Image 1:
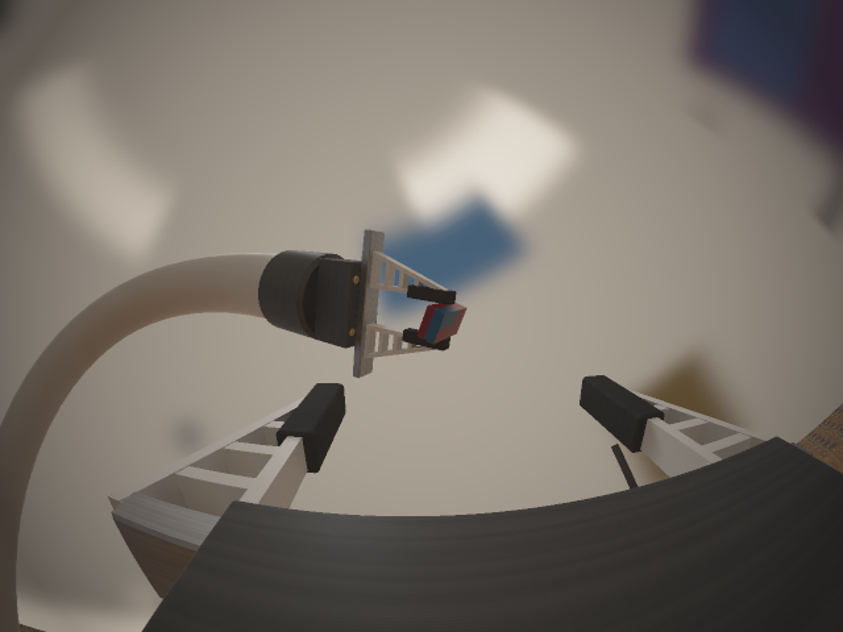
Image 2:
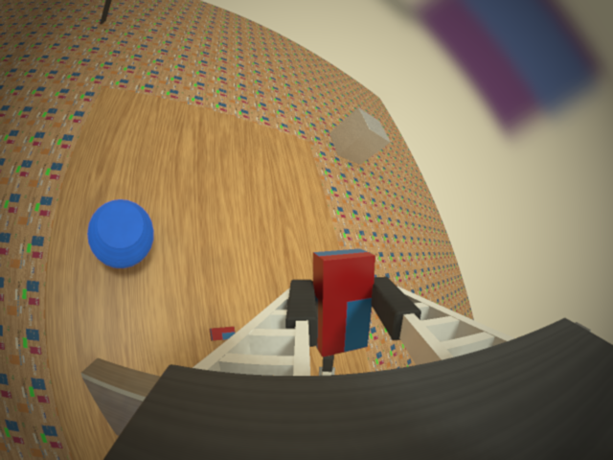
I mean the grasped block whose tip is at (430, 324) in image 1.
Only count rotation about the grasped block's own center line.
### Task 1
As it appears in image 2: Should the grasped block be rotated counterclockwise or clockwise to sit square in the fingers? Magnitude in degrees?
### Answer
Clockwise, 15°
